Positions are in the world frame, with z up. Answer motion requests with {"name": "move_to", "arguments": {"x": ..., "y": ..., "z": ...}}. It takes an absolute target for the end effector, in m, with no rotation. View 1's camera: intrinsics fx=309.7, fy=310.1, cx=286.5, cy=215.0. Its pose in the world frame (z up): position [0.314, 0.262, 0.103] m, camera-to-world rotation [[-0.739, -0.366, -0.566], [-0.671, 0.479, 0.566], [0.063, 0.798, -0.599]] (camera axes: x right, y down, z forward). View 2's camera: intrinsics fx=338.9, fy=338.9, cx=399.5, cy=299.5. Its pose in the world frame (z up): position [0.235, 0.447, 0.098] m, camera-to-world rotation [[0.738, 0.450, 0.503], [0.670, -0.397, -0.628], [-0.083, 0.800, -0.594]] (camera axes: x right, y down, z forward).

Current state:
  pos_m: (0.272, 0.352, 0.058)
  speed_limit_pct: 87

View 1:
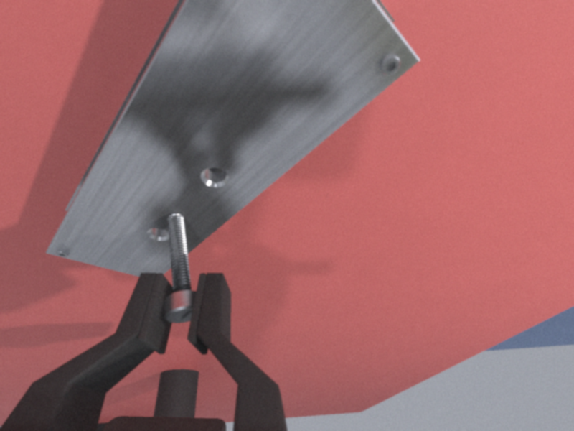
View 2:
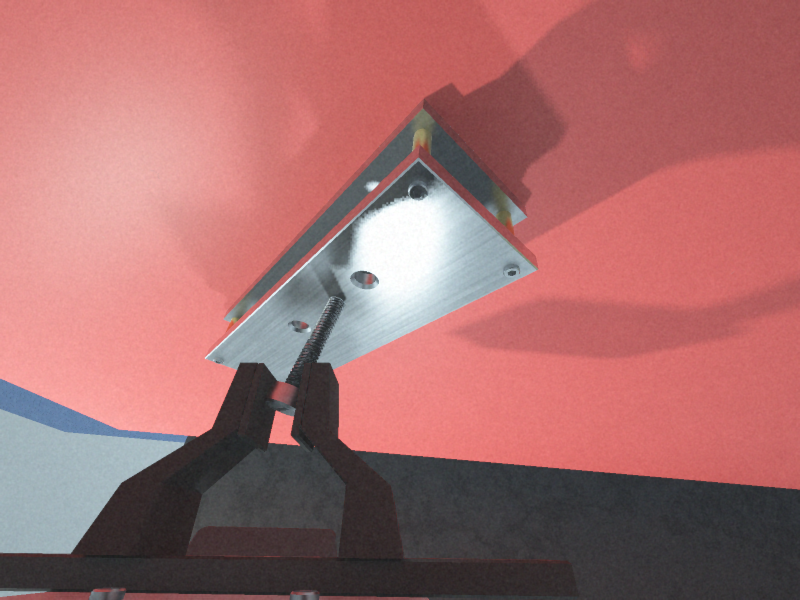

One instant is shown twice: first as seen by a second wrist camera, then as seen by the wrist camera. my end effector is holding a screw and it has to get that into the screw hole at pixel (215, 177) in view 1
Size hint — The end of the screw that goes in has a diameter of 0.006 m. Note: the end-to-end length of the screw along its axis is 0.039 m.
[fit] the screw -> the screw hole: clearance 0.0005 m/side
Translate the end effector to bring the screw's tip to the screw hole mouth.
{"name": "move_to", "arguments": {"x": 0.272, "y": 0.324, "z": 0.057}}
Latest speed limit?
87%
